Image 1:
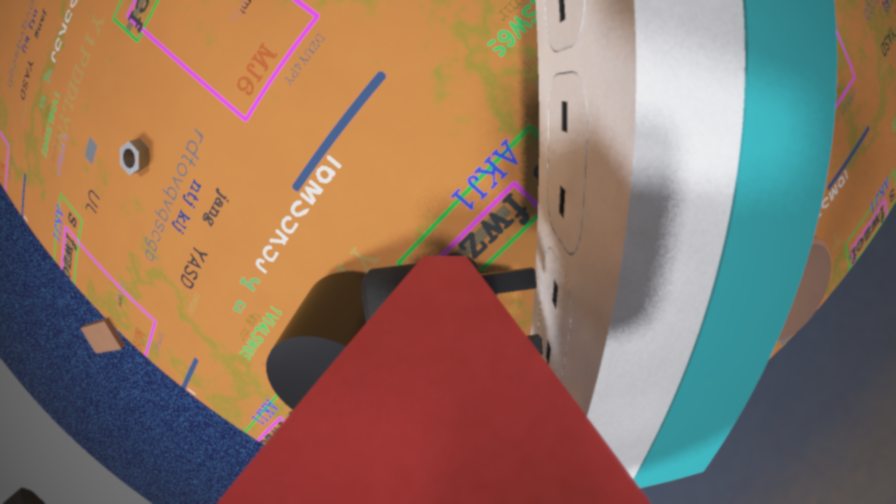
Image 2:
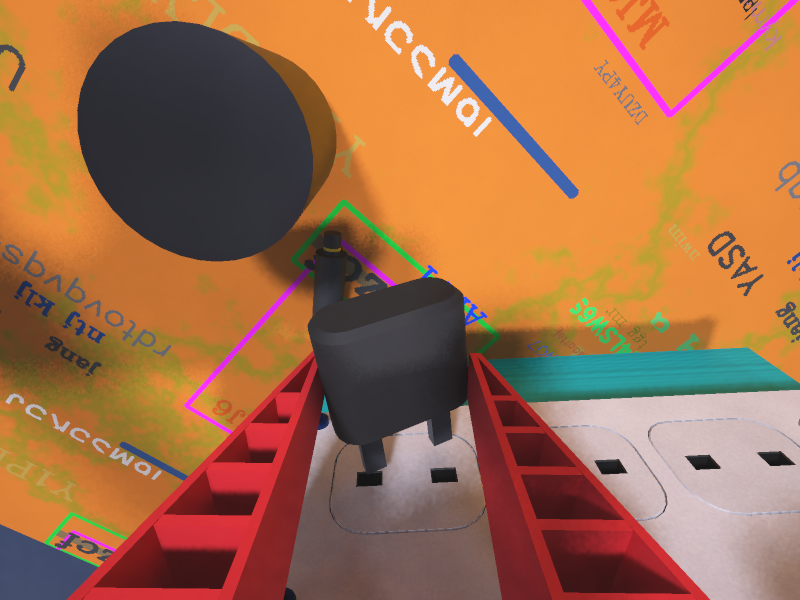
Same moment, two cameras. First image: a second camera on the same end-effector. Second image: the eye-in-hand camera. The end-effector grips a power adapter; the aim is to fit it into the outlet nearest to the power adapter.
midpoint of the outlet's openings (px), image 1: [551, 325]
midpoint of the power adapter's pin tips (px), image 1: [538, 311]
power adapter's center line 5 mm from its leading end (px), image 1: [523, 313]
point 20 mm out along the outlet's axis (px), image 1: [486, 328]
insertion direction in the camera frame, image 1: [1.00, -0.03, -0.05]
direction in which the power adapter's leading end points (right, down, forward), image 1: [0.99, -0.13, -0.05]
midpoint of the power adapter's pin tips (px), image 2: [408, 452]
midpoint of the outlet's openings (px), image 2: [406, 476]
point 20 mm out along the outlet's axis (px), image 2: [404, 424]
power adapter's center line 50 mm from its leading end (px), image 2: [387, 311]
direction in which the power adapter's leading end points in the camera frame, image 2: [0.12, 0.88, 0.45]
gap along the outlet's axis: 3.0 mm
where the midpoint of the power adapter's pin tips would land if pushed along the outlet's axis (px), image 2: [408, 460]
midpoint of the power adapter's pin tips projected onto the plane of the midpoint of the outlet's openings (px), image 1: [547, 311]
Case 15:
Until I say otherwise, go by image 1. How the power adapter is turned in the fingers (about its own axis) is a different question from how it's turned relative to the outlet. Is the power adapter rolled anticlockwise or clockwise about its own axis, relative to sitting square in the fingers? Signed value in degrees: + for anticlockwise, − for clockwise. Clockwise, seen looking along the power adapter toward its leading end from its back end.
22.8
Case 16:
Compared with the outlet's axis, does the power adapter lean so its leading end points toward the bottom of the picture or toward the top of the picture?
up
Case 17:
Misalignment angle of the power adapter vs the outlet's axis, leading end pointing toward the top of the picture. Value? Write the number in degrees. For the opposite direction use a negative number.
5.2
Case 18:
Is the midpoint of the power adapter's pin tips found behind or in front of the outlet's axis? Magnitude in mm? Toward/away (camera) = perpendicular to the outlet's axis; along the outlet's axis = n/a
behind, 4.6 mm
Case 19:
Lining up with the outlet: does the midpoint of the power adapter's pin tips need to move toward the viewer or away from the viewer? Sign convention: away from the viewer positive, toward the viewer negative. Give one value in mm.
-4.6
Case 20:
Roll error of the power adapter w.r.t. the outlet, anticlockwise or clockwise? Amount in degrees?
anticlockwise, 20.8°
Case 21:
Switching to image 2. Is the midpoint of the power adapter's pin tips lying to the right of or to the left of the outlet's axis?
right
